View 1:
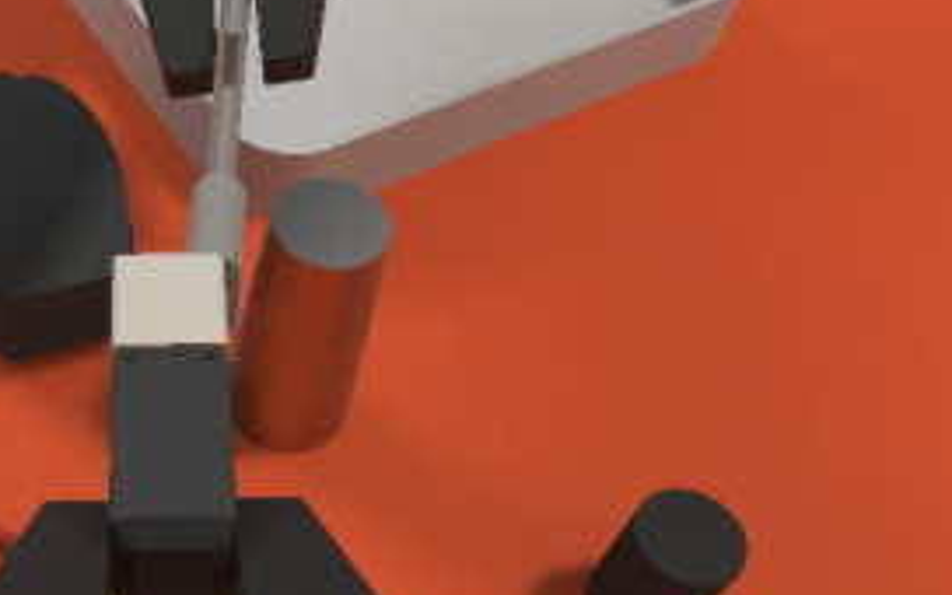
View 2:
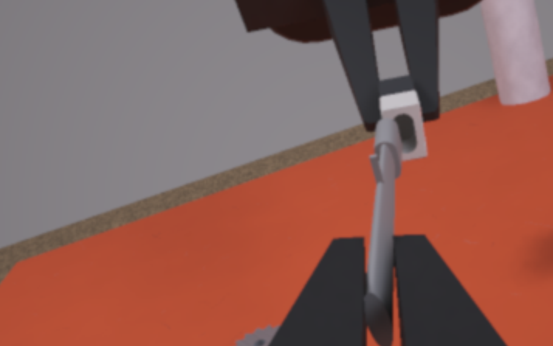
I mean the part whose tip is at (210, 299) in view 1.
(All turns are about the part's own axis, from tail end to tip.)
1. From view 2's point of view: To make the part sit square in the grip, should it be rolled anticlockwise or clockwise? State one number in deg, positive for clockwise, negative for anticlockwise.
11
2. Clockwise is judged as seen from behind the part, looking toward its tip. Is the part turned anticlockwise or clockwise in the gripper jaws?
anticlockwise
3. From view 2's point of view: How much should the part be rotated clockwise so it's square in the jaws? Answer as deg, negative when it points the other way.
11
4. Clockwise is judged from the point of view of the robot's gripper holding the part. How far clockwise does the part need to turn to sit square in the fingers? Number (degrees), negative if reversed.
11
